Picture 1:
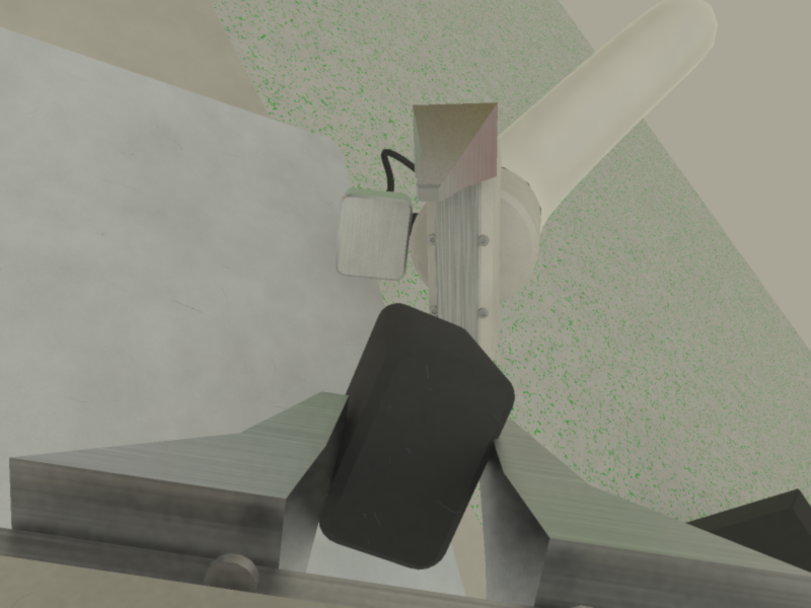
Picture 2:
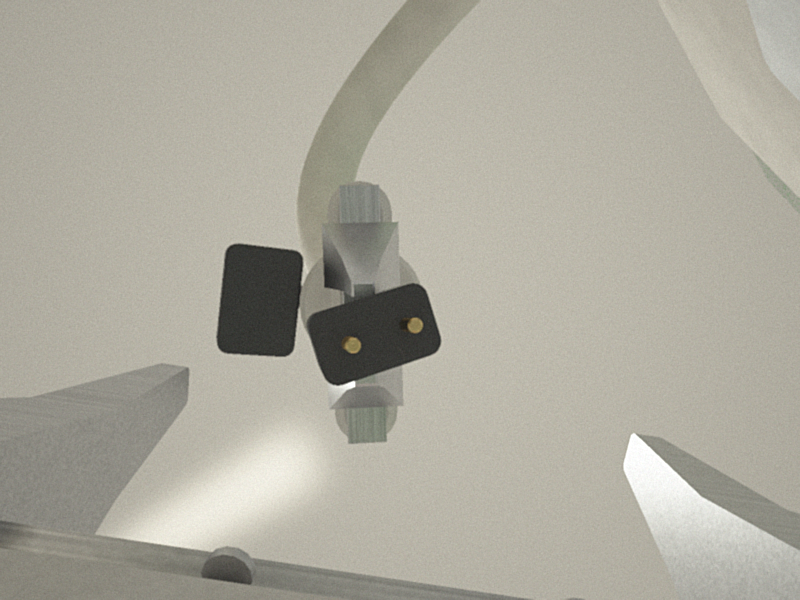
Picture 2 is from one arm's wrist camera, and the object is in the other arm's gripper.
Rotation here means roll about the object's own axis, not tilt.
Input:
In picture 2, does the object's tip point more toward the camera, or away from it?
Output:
Toward
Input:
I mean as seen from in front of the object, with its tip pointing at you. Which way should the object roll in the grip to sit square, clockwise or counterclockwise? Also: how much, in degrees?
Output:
15° clockwise
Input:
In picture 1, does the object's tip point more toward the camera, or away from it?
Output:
Away
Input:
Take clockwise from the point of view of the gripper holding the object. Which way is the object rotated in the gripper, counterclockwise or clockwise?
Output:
Clockwise
